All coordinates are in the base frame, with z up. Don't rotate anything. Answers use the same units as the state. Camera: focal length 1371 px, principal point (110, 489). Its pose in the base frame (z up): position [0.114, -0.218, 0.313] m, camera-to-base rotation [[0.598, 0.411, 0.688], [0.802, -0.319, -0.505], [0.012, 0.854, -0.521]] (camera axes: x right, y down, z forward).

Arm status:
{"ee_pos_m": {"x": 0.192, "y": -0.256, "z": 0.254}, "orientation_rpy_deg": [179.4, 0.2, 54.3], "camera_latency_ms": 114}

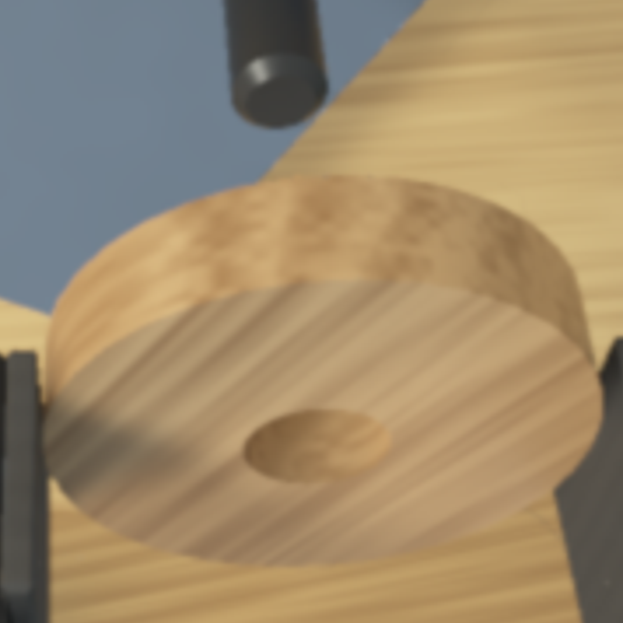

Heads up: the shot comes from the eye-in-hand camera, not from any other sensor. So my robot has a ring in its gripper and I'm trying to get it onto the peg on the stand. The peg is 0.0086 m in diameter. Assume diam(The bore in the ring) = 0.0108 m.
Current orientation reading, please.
[179.4, 0.2, 54.3]

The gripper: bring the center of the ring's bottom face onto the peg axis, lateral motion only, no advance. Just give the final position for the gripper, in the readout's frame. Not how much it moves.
{"x": 0.192, "y": -0.256, "z": 0.254}
